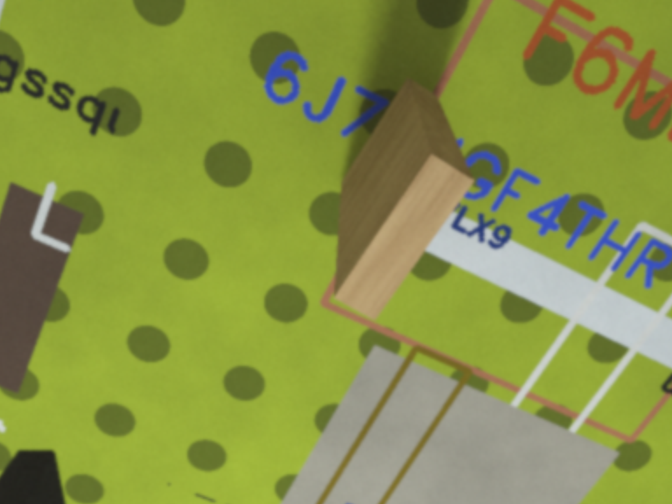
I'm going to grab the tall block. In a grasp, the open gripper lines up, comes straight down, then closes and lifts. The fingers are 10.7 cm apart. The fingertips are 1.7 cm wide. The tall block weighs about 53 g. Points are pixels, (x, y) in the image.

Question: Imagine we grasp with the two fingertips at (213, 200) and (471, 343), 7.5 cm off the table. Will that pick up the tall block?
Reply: Yes.
